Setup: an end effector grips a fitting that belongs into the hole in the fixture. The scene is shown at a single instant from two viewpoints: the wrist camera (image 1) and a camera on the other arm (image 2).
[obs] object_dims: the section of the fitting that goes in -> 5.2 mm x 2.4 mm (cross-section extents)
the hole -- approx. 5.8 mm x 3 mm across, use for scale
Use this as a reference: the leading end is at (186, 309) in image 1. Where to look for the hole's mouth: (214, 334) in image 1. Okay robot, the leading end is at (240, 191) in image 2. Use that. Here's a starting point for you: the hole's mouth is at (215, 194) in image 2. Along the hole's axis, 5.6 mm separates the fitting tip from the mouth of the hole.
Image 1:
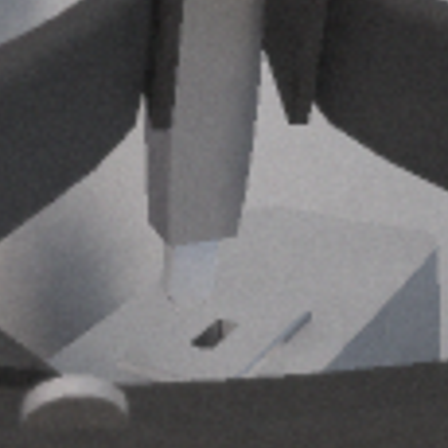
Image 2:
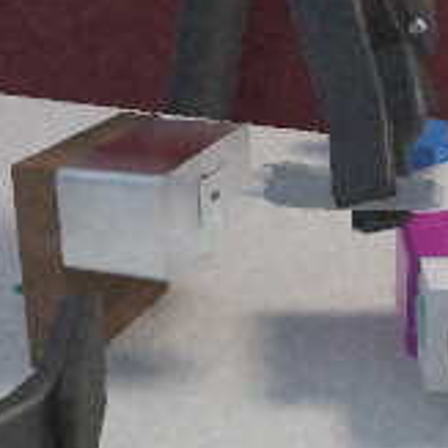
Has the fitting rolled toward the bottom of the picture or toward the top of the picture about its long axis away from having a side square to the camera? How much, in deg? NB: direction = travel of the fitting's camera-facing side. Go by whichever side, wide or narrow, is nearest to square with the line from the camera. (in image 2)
Hard to tell from this view: probably between 26° up and 40° down. A closer look or another angle would help.
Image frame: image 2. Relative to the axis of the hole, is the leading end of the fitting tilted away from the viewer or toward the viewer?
Away
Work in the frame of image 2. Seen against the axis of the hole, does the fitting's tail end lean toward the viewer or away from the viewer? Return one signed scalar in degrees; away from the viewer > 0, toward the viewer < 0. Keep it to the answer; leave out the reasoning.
-9
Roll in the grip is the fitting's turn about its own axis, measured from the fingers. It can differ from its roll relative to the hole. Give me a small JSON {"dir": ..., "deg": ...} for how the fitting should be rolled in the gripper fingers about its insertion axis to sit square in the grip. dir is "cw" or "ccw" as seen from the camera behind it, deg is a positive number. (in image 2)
{"dir": "cw", "deg": 15}
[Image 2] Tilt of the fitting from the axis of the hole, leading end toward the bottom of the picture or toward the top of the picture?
Down
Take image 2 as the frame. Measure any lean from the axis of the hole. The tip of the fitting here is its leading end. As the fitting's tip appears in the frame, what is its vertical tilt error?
Tip tilted down
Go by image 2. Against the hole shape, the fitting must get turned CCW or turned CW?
CCW
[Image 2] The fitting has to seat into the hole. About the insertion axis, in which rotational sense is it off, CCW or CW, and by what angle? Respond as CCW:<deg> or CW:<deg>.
CW:31
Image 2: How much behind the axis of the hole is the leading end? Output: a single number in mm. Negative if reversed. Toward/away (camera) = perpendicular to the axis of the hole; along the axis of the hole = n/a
4
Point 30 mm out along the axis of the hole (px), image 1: (184, 79)
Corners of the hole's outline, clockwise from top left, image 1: (187, 344), (218, 318), (241, 323), (210, 350)
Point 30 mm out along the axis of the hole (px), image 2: (323, 204)
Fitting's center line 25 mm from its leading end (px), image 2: (325, 192)
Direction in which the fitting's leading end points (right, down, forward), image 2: [-0.86, -0.02, 0.51]
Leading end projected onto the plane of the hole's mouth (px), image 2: (221, 190)
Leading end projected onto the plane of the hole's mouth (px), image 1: (191, 353)
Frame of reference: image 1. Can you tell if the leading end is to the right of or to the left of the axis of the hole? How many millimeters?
3 mm left
